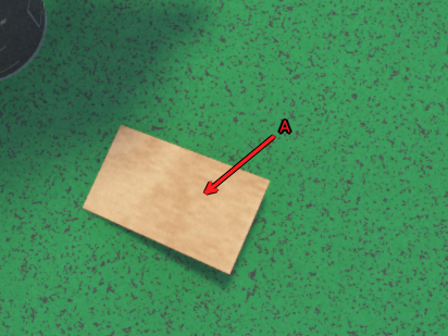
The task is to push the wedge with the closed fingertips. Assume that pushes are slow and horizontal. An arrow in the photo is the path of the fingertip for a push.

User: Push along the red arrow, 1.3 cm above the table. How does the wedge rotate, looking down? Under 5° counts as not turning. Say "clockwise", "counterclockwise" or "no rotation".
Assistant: no rotation
